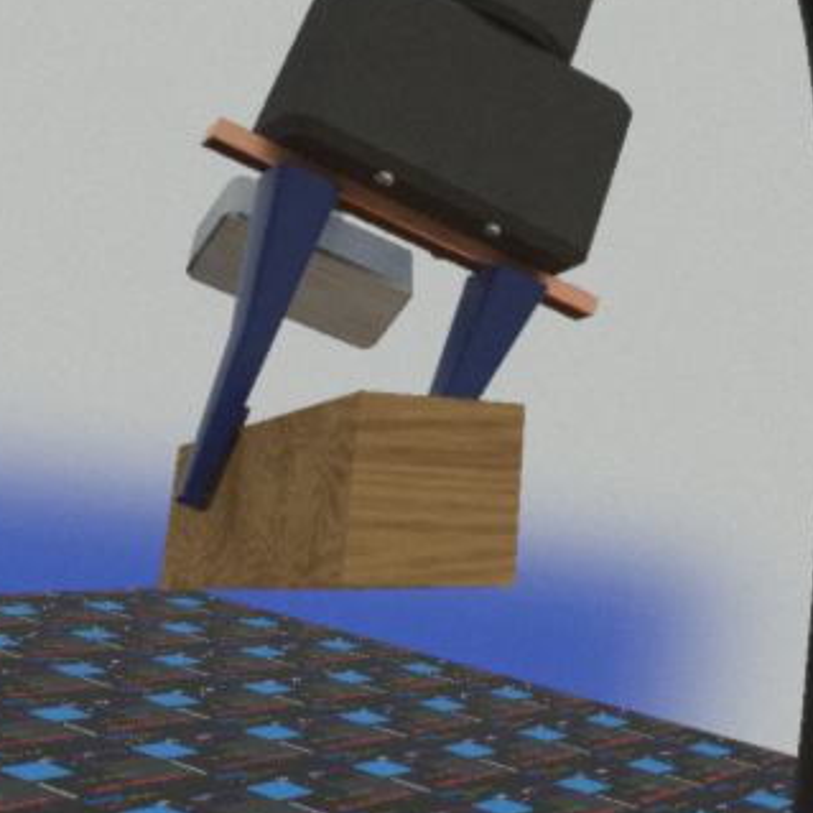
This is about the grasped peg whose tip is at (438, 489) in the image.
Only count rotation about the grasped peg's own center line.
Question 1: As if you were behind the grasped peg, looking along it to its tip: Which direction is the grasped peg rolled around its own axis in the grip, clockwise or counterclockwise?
Clockwise
